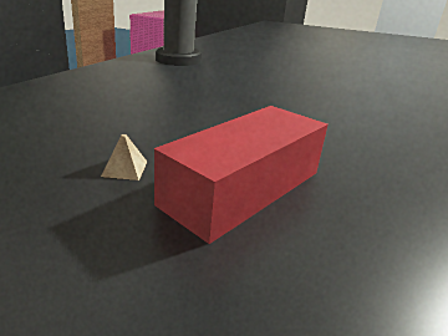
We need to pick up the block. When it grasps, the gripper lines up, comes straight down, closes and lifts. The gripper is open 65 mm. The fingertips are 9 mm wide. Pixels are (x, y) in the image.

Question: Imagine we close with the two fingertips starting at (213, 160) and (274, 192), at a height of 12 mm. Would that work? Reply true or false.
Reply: true
